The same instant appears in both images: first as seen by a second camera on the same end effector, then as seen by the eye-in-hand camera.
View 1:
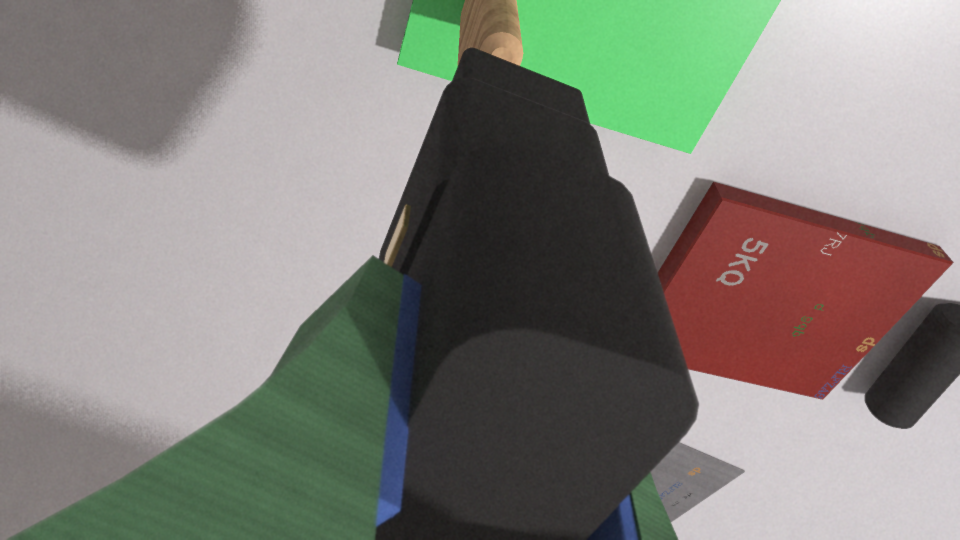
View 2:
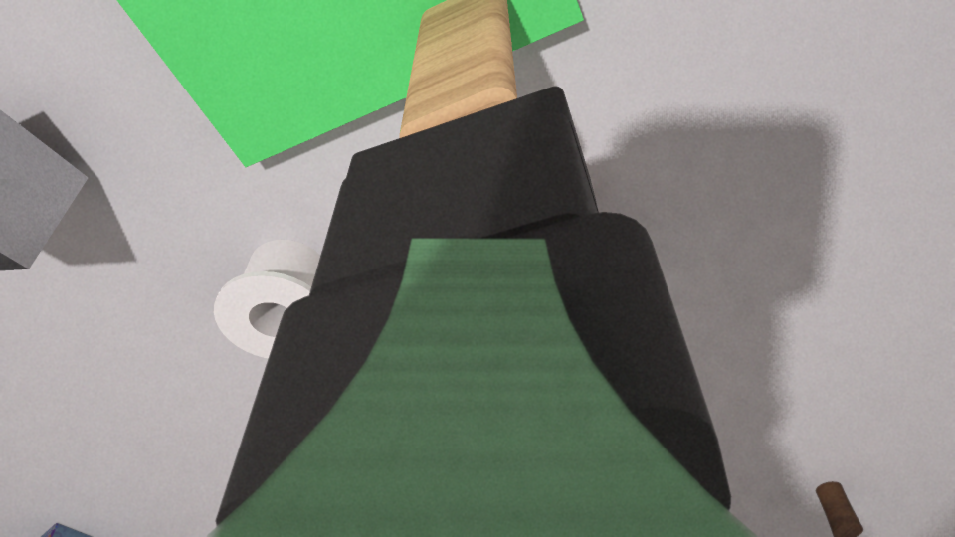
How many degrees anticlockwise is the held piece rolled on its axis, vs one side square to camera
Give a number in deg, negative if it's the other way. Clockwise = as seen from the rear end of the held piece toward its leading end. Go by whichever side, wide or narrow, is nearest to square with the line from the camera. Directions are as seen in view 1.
-22.4

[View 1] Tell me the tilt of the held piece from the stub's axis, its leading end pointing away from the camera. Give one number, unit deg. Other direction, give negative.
0.0

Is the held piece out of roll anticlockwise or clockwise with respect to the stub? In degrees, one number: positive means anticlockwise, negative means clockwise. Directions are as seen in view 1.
-4.2

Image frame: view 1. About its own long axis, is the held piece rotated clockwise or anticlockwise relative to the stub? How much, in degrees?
clockwise, 4.2°

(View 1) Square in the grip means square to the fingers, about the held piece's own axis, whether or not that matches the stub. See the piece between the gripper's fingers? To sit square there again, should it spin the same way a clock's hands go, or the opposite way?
It should spin the same way as a clock's hands, by 20.4°.

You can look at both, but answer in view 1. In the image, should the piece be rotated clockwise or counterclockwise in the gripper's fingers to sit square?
clockwise

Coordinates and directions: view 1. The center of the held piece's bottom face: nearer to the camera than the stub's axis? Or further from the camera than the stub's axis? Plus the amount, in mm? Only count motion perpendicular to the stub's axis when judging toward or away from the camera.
further, 2.8 mm
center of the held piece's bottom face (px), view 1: (481, 165)
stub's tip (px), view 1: (486, 99)
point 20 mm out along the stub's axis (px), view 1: (488, 163)
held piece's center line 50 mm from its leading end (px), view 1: (483, 456)
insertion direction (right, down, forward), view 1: [0.00, -0.63, 0.78]
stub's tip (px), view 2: (457, 127)
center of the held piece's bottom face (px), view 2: (472, 170)
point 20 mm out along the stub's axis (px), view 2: (454, 193)
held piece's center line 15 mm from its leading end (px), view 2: (472, 230)
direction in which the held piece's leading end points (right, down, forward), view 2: [0.00, -0.63, 0.78]
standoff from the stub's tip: 15.8 mm
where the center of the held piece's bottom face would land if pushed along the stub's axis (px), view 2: (473, 120)
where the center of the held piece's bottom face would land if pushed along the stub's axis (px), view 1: (481, 115)
